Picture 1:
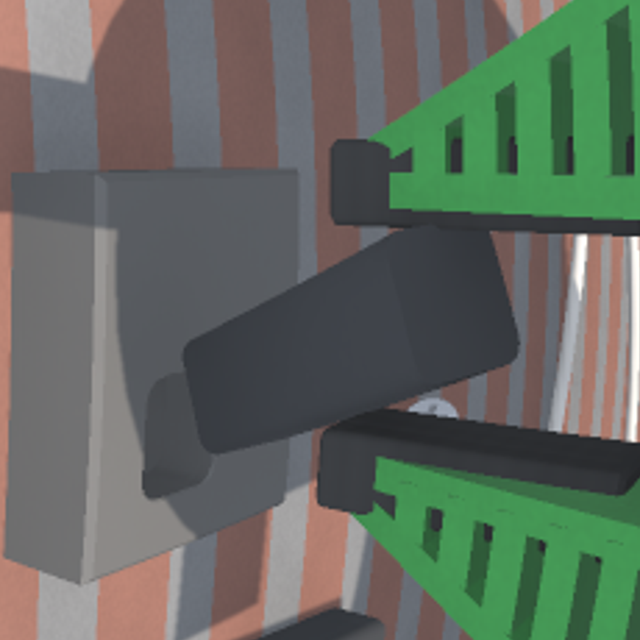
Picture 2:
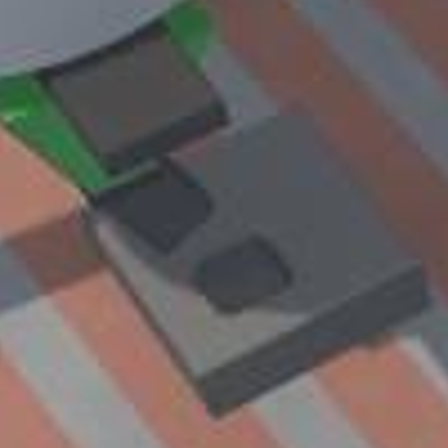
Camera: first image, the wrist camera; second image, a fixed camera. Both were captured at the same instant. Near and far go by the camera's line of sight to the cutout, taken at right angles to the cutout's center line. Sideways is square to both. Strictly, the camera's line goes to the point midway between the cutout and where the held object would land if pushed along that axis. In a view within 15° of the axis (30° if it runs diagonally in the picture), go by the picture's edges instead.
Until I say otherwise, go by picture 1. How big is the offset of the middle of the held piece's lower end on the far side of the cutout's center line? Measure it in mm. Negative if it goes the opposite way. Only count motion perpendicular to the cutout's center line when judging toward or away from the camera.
-6.2

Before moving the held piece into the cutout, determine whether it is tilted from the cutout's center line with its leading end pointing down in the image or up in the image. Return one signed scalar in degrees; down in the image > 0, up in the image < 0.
15

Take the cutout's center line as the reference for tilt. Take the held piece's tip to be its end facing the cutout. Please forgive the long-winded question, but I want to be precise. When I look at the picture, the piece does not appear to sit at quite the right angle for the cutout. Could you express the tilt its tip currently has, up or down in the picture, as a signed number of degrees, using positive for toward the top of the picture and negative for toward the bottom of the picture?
-15°

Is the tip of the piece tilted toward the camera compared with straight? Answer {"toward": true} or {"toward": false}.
{"toward": false}

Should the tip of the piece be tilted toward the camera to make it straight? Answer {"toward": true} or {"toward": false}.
{"toward": true}

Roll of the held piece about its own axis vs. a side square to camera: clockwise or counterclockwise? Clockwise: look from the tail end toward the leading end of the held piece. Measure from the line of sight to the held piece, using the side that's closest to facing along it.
Clockwise
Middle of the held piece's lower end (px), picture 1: (240, 389)
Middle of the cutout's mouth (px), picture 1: (182, 433)
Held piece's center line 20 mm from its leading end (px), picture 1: (354, 342)
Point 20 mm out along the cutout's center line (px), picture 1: (338, 464)
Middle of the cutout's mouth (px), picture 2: (242, 274)
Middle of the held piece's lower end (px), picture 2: (181, 219)
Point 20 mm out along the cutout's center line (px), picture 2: (214, 195)
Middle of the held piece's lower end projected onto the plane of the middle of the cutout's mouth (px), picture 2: (196, 259)
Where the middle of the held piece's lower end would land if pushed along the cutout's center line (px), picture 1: (161, 376)

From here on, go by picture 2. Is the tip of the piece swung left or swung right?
It's swung right.

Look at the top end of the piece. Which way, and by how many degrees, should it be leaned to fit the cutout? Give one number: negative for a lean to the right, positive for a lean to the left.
-27°
